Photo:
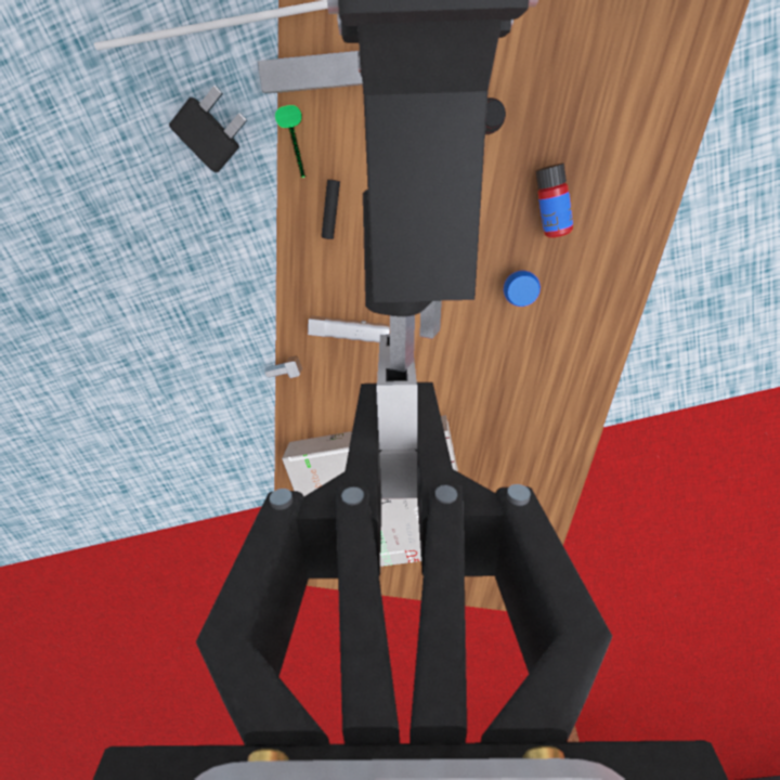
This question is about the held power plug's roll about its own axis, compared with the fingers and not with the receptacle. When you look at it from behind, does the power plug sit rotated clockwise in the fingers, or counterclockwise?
clockwise

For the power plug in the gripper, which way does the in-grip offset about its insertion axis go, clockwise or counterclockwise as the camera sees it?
clockwise

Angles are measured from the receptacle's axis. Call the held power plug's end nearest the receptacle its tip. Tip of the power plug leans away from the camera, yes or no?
Yes

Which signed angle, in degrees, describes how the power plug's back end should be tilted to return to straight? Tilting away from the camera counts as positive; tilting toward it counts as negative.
+2.0°

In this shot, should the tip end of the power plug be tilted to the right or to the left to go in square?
It should be tilted to the right.

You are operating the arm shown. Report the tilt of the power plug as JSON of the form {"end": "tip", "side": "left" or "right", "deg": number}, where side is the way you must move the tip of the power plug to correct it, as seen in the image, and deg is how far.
{"end": "tip", "side": "right", "deg": 1.6}

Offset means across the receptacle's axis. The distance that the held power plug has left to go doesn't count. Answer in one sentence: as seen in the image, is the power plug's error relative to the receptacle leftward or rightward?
Its error is rightward.

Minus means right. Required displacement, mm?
6 mm

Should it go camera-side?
Yes.

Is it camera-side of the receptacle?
No.

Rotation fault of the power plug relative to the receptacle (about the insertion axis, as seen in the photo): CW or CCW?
CW

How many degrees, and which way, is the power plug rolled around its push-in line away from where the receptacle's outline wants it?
22.6° clockwise.
